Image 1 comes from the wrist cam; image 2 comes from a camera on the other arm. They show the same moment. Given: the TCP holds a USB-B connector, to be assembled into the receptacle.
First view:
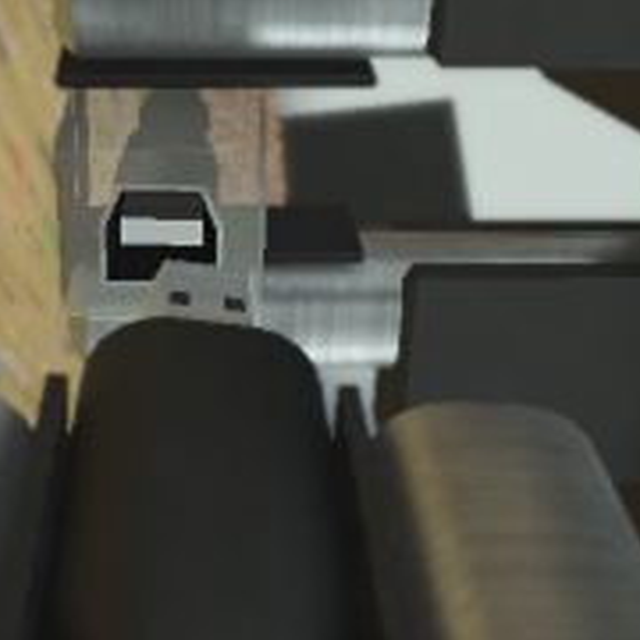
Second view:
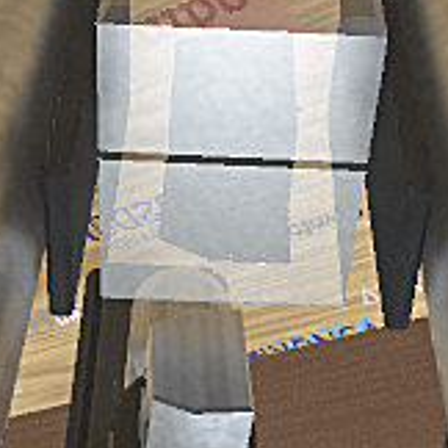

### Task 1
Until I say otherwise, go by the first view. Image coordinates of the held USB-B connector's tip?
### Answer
(200, 310)
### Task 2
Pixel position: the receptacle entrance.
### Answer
(160, 236)
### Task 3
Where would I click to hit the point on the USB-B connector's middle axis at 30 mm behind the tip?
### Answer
(198, 603)
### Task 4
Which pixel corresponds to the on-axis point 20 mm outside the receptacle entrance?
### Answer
(144, 380)
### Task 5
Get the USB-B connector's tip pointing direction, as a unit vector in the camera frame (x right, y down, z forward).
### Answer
[-0.01, -0.42, 0.91]
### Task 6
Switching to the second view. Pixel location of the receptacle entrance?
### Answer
(225, 200)
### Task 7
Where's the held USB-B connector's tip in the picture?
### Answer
(200, 357)
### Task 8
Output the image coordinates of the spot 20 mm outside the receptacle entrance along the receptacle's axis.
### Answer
(214, 368)
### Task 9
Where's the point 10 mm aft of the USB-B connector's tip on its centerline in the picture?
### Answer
(188, 436)
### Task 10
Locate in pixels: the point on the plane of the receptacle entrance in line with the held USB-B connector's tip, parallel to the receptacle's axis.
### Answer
(206, 241)
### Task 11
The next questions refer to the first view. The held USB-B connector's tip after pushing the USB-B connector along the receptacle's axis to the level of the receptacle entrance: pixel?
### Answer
(204, 223)
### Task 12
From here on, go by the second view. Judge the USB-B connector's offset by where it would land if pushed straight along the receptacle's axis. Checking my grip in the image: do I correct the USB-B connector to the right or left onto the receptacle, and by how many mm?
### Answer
Right, 1 mm
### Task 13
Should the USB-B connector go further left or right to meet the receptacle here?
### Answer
right
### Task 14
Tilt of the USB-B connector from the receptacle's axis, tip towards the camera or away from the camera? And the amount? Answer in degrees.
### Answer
away, 1.4°
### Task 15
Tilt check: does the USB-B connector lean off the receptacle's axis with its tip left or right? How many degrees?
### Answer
right, 3.5°
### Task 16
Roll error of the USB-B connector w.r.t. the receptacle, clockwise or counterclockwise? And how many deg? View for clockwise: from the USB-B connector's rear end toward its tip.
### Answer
clockwise, 6.8°
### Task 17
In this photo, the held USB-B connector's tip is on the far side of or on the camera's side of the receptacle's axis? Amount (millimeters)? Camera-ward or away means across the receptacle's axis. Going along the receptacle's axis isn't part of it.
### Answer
camera's side, 3 mm
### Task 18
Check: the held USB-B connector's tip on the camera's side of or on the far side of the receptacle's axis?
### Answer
camera's side
